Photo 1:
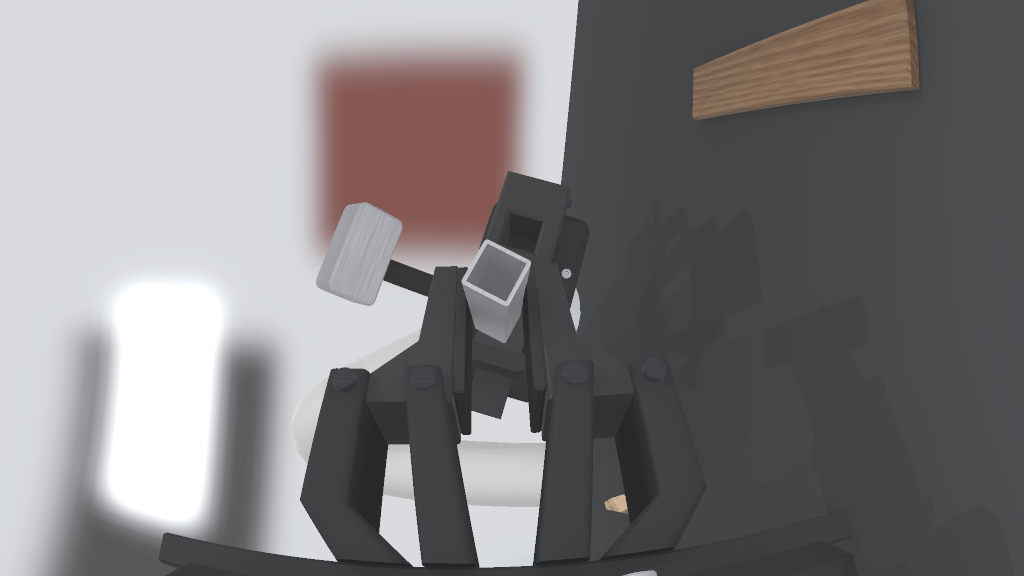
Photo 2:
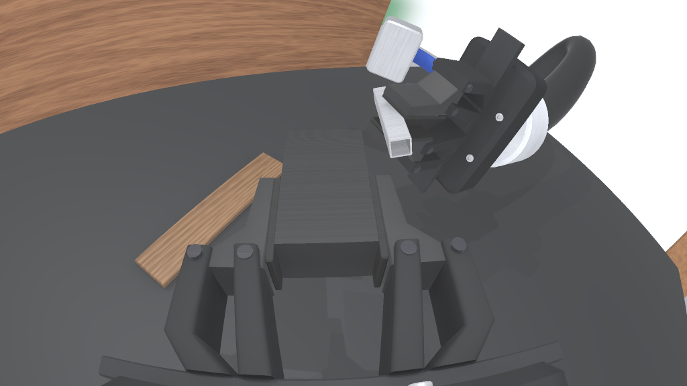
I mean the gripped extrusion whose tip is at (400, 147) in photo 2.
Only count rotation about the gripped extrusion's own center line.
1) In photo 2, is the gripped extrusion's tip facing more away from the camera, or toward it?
toward

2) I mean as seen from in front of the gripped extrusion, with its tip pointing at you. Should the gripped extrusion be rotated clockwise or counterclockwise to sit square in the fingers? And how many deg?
clockwise, 30 degrees

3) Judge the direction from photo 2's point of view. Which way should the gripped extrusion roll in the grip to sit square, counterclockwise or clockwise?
clockwise

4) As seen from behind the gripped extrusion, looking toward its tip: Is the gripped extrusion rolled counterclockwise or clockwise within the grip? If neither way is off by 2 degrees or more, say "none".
clockwise
